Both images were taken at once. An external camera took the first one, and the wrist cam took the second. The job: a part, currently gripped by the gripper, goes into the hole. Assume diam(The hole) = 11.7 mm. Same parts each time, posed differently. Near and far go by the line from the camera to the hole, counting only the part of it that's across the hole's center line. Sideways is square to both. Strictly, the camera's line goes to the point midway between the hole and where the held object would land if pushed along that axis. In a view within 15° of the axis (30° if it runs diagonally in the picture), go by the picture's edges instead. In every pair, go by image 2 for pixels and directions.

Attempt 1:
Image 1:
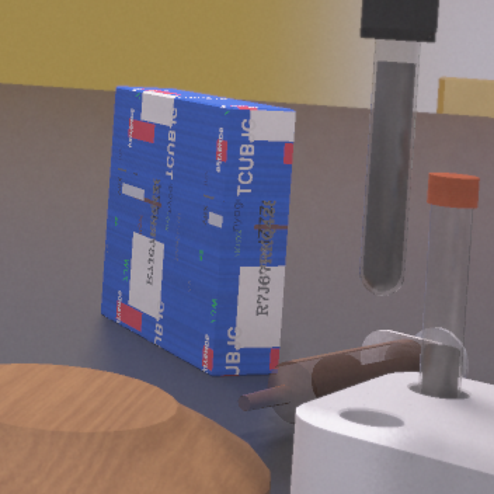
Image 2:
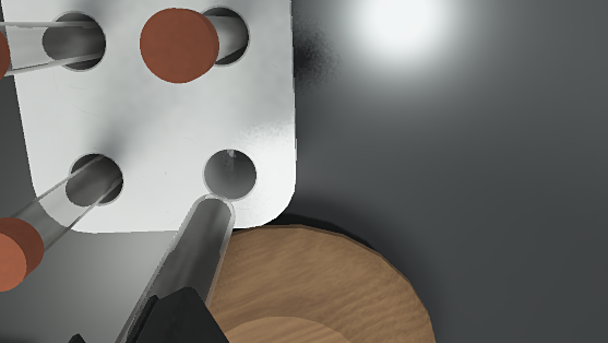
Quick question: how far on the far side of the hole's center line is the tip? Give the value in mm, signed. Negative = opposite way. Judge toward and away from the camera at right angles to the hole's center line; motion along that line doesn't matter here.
0.0

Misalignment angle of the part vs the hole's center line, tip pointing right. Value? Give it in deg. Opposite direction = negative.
0

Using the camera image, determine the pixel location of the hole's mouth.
(230,175)

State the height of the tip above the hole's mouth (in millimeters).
22.5

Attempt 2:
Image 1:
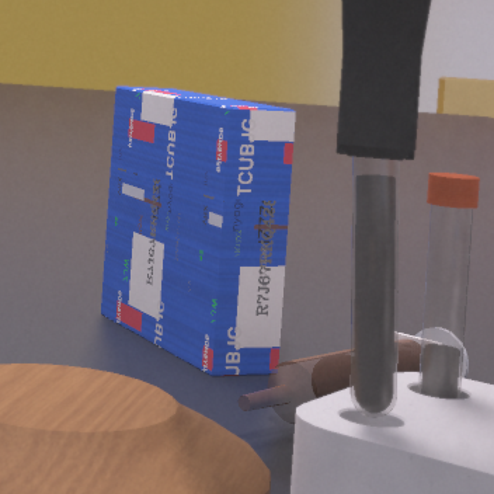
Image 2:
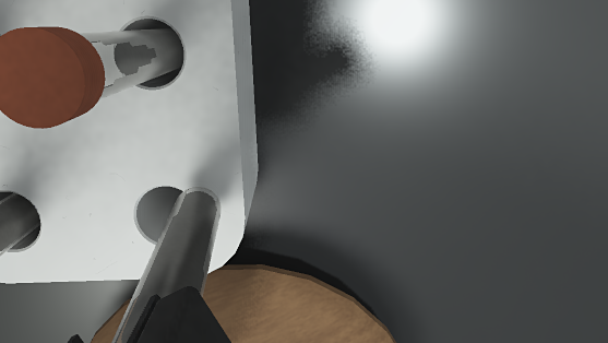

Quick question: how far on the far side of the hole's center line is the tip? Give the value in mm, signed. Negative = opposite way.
-6.8

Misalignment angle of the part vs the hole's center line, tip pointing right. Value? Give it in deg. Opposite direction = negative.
-4

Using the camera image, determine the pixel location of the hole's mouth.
(166,216)

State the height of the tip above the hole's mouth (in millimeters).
2.2

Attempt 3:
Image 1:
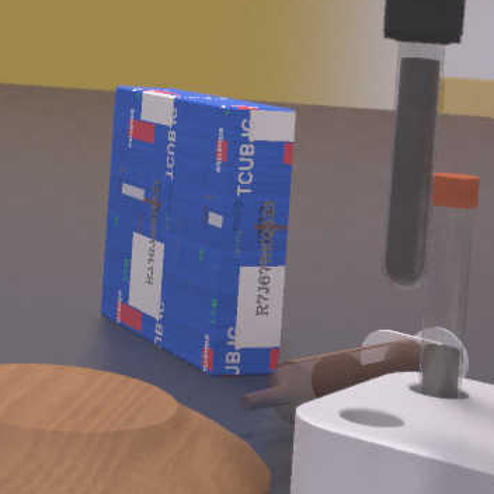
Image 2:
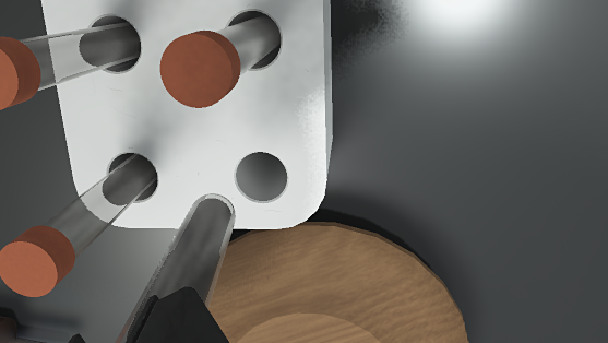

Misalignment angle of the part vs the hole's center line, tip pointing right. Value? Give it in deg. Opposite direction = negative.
-3

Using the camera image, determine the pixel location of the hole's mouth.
(261,177)

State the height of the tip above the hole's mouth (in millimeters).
23.5
